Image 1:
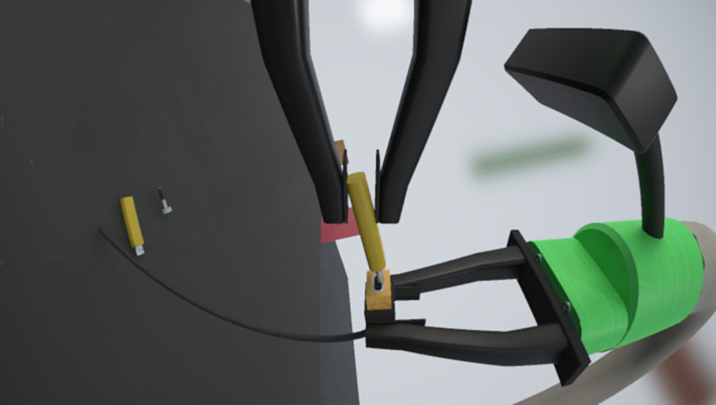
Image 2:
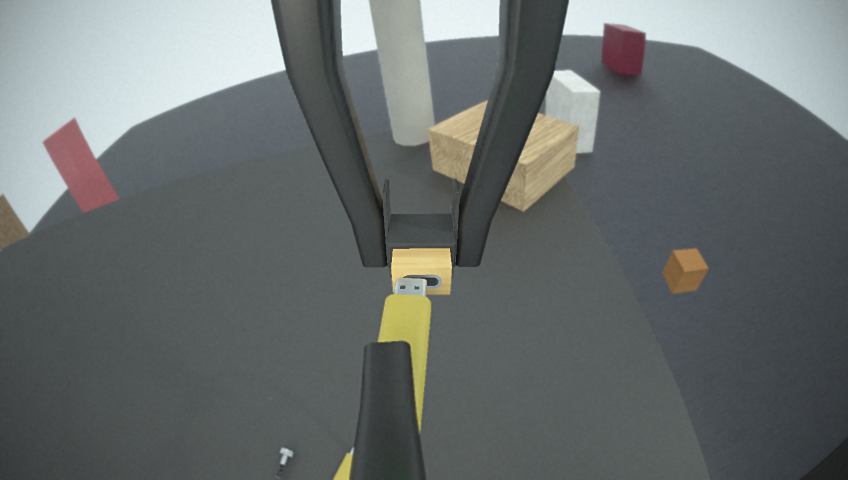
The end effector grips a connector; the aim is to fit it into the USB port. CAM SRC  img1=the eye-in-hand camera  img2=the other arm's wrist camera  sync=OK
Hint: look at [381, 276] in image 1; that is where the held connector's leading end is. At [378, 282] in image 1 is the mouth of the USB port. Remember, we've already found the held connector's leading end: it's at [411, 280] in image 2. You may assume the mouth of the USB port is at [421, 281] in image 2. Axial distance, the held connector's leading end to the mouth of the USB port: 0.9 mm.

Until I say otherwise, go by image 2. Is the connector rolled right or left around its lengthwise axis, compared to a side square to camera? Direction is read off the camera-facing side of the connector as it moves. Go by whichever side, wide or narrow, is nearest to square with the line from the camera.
left
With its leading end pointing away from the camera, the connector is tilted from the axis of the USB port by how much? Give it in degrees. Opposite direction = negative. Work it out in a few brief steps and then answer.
Leading end at [411, 280]
10 mm back along its center line: [407, 312]
If it were straight, that would be at [410, 308]
The difference has a component of 3.6 px away from the camera
At about 2.72 px/mm, that's 3.6 / 2.72 = 1.3 mm
Its tail end leans asin(1.3 / 10) = 7° that way, so its leading end points toward the camera
So: -7
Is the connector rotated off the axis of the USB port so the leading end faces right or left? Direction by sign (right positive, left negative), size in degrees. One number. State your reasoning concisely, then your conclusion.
Leading end at [411, 280]
10 mm back along its center line: [407, 312]
If it were straight, that would be at [410, 308]
The difference has a component of 3.6 px left
At about 4.11 px/mm, that's 3.6 / 4.11 = 0.9 mm
Its tail end leans asin(0.9 / 10) = 5° that way, so its leading end points right
So: 5
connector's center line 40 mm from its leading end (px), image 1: [358, 188]
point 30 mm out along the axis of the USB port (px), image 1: [372, 222]
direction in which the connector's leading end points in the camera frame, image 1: [0.24, 0.88, 0.40]
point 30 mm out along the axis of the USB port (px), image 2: [422, 379]
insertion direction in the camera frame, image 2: [-0.01, -0.61, 0.79]
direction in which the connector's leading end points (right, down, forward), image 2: [0.08, -0.71, 0.70]
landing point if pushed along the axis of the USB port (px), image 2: [411, 278]
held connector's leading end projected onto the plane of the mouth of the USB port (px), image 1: [381, 278]
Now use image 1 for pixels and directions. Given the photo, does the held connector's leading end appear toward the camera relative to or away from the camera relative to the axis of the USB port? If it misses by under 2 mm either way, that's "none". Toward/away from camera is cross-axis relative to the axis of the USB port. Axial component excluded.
away
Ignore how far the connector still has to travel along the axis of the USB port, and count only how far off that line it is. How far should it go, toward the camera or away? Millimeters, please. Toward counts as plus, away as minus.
+2.6 mm
